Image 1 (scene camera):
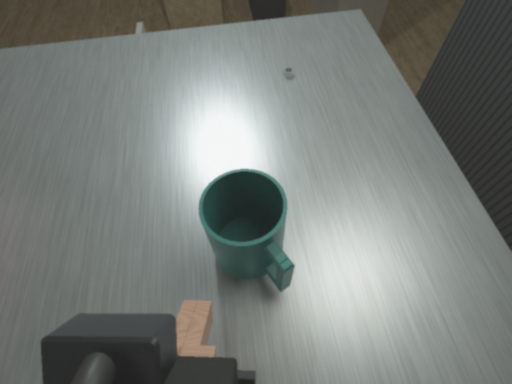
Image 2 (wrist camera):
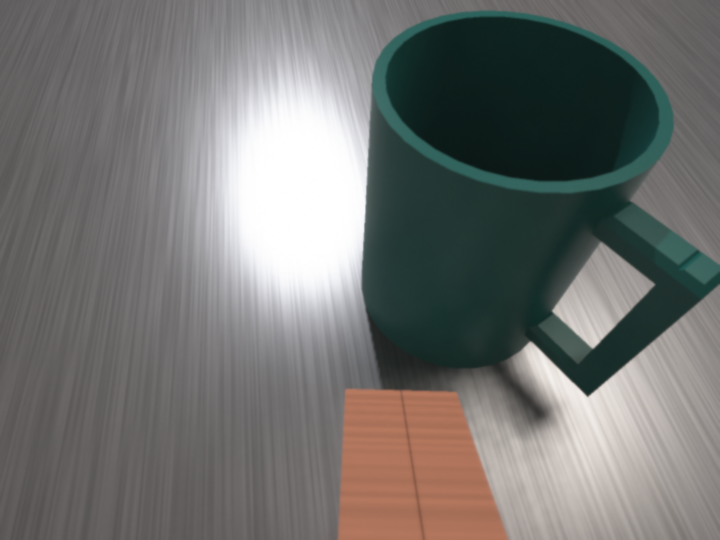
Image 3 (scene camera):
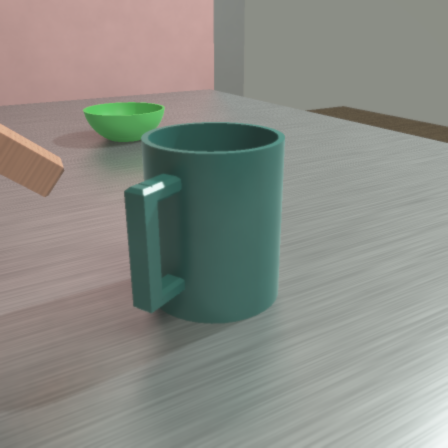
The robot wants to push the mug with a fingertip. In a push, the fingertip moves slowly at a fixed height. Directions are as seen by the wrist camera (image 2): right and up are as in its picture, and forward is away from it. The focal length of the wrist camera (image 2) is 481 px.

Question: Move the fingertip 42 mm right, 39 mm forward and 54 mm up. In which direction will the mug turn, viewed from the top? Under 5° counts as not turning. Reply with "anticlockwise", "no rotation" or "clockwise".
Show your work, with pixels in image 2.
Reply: The push goes from [397, 427] to [531, 194].
In image 2, it goes mostly up.
The center of mass is at [485, 230]. Projected to the push's height, it's at [510, 167].
The push's line passes right of the center of mass.
Pushing up, right of the center of mass, turns it counterclockwise.
Answer: anticlockwise
